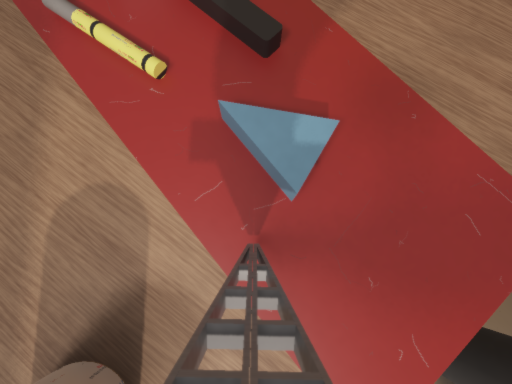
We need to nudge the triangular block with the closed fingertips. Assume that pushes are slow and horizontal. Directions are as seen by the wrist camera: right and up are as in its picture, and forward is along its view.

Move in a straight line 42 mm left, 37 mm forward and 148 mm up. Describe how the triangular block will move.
It slides along with almost no turn.
